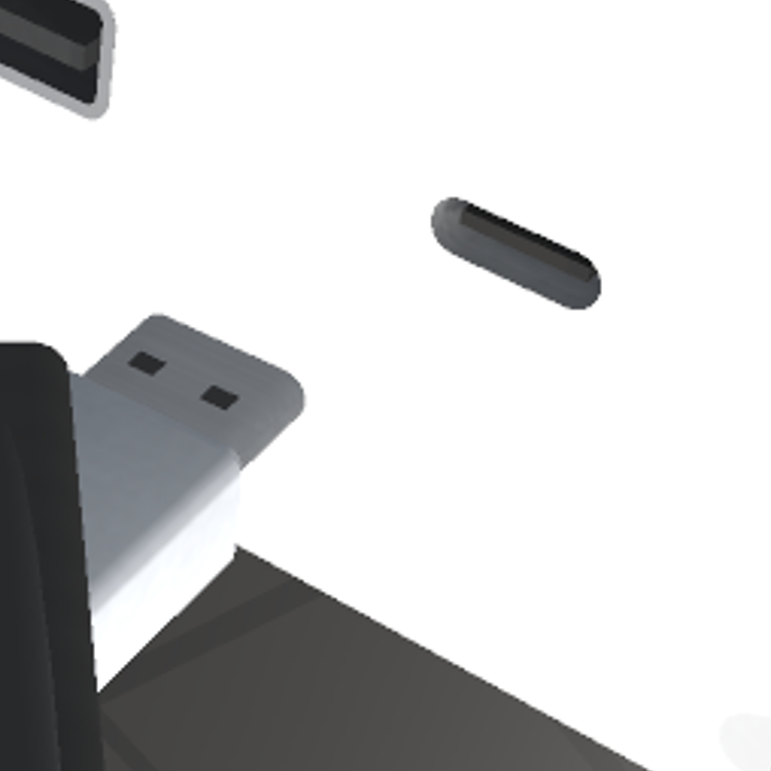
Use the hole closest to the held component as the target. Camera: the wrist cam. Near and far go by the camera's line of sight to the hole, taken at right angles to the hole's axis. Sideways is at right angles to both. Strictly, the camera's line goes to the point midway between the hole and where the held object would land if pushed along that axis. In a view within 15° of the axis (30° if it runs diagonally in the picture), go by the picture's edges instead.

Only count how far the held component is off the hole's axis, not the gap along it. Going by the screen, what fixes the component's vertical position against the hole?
Bring it lower
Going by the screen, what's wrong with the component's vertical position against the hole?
It's high
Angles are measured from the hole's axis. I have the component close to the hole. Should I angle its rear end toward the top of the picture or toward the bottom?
Top
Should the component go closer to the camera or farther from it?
Closer
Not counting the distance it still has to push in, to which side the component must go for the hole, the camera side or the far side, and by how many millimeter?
To the camera side, 2.4 mm.
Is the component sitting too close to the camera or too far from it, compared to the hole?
Too far
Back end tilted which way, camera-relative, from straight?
Away from the camera.
